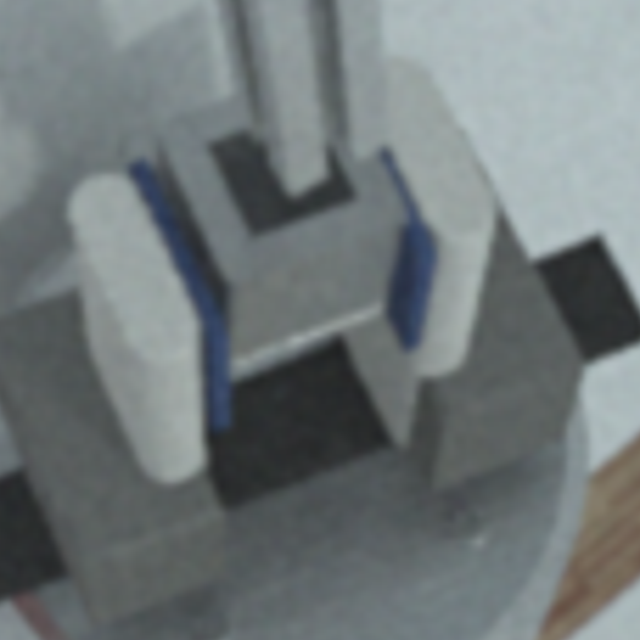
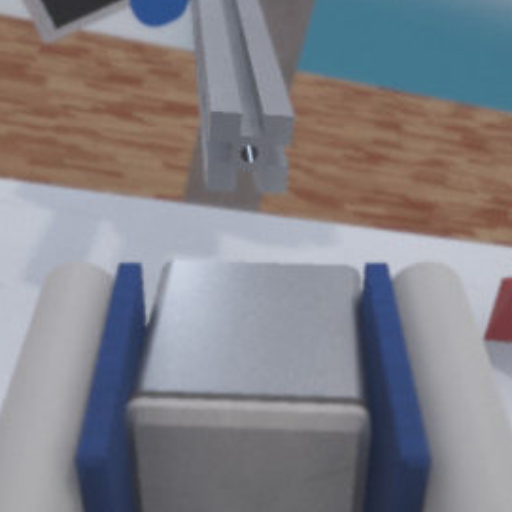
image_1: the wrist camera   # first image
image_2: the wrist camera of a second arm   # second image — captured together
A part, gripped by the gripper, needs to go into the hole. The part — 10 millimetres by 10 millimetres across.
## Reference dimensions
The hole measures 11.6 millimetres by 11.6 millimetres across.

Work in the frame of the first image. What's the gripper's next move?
Tilt the part's back end 7 degrees right and 3 degrees away from the camera, pivoting on its tip. Turn it 5 degrees clockwise, as seen from its back end. Shift the part 2.3 mm left and 8.9 mm away from the camera. Then guide it straight in.
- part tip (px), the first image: (313, 126)
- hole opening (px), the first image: (281, 171)
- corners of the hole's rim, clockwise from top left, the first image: (205, 144), (311, 103), (358, 199), (251, 240)
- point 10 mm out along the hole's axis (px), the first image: (288, 126)
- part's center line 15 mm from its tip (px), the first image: (303, 51)
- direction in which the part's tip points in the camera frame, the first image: [0.23, 0.31, 0.92]
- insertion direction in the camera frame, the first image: [0.10, 0.33, 0.94]
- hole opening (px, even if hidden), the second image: (260, 345)
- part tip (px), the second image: (249, 153)
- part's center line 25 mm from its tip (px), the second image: (237, 87)
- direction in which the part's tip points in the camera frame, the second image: [0.07, 0.59, -0.80]
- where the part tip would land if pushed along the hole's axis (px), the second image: (232, 271)
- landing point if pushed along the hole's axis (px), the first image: (291, 254)
